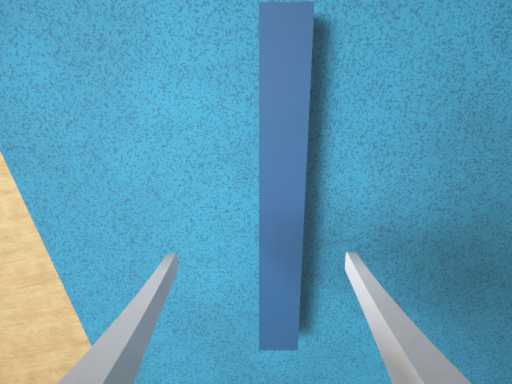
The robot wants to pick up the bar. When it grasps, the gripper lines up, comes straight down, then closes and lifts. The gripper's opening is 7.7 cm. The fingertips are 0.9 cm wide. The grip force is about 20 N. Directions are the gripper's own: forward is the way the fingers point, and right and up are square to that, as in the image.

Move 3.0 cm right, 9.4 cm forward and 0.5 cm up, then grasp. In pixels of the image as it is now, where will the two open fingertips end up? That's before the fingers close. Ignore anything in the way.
(249, 186) and (355, 185)

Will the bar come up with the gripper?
Yes.
